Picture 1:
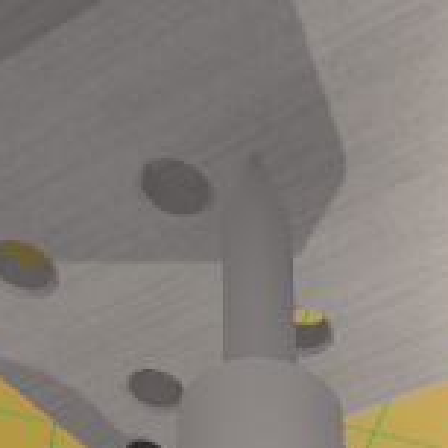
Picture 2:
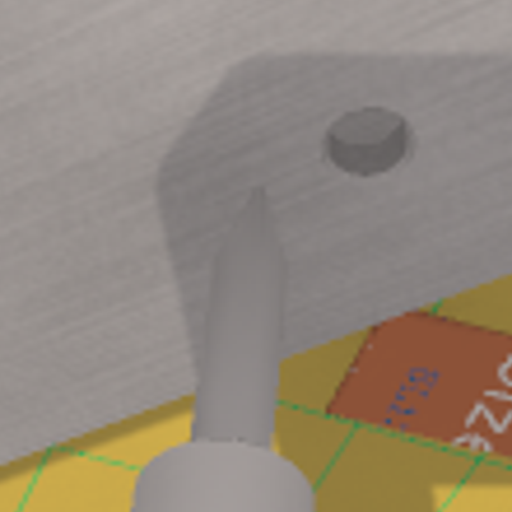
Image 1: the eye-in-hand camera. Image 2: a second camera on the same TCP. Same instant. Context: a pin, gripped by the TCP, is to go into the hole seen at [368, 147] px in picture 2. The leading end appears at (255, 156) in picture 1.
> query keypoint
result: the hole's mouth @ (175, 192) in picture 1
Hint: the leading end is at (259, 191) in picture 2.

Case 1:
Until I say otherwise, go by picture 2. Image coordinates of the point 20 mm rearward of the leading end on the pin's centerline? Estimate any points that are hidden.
(237, 380)
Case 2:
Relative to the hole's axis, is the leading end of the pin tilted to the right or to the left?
Right
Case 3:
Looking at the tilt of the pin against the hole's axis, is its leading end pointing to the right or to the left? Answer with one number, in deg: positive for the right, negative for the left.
7
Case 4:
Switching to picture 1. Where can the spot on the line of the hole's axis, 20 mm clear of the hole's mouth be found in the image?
(146, 354)
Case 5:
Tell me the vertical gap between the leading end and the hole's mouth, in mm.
0.2
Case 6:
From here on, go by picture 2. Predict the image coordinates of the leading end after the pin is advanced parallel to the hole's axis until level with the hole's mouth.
(259, 189)
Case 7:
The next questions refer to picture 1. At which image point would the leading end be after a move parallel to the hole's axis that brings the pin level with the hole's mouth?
(255, 155)
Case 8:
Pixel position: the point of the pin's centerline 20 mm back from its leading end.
(258, 314)
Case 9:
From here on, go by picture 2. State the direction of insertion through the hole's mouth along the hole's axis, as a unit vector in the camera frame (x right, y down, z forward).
[0.00, -0.82, 0.58]
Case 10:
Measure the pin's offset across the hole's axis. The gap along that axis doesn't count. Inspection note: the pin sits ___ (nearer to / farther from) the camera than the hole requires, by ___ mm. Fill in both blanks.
Farther from, 2.7 mm
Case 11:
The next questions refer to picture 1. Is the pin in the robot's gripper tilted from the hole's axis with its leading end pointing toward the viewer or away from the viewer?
Away
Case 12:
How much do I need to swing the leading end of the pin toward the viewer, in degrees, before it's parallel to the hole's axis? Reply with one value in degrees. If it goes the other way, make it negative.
4
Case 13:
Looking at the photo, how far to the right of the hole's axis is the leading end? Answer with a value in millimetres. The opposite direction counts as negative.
6.3
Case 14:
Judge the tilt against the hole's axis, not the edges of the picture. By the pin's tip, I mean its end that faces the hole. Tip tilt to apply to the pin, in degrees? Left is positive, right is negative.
-5°
